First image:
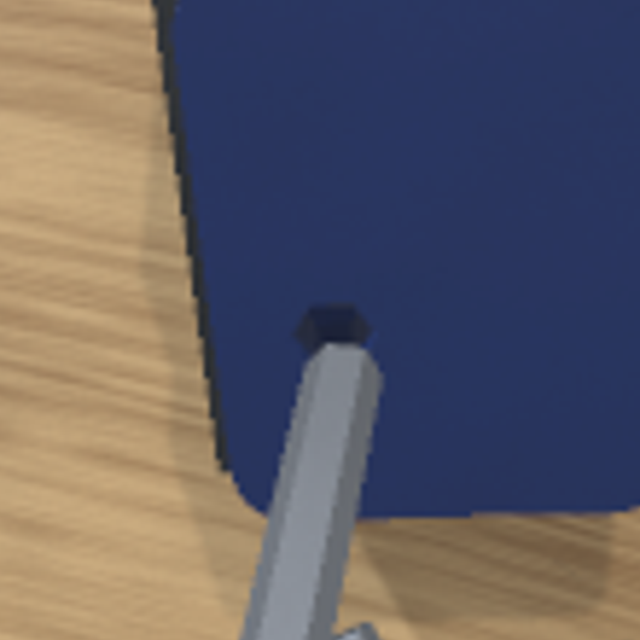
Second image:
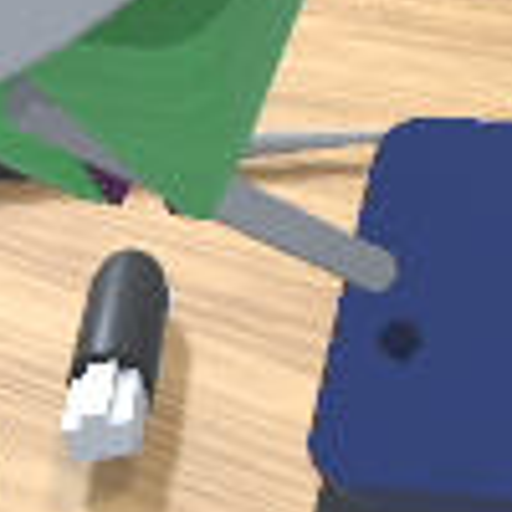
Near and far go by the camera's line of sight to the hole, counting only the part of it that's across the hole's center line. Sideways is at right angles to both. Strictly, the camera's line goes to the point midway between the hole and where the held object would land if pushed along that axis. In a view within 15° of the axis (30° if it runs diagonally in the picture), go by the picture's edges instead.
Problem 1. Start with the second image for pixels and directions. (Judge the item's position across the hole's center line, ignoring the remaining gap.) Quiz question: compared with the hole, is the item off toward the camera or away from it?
Away from it
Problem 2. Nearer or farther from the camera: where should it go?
nearer
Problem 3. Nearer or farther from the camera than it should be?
farther
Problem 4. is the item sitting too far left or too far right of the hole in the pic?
too far right
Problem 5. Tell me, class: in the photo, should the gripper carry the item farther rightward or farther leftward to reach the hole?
It should carry it farther leftward.
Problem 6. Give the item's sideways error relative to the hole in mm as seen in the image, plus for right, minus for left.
+4.2 mm
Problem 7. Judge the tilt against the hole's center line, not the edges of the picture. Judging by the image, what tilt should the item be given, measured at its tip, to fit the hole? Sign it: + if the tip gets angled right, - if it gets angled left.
-14°
